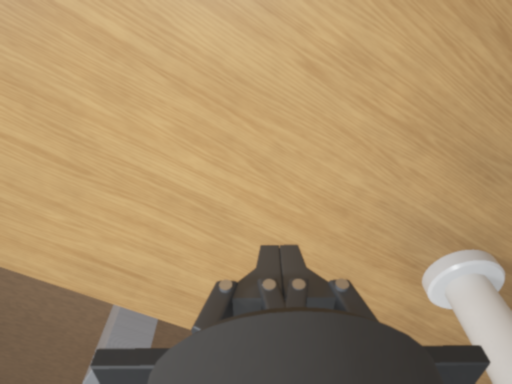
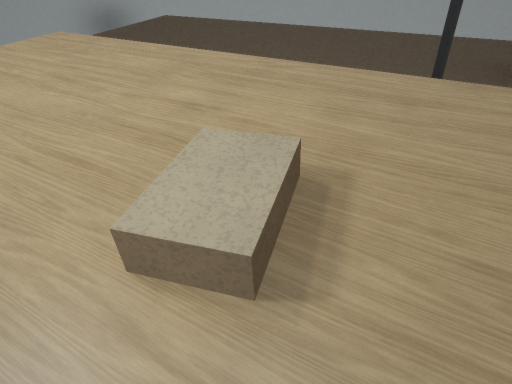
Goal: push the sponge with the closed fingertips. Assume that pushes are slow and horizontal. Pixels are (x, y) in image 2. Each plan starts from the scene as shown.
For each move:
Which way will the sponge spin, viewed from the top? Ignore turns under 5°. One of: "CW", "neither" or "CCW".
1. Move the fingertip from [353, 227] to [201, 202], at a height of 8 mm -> neither
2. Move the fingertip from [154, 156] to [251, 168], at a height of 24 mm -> CW
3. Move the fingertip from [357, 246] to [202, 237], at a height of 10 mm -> CW
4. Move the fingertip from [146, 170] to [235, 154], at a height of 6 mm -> CW
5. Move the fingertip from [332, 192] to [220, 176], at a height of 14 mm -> CCW
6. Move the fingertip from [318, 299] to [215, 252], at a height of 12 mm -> CW
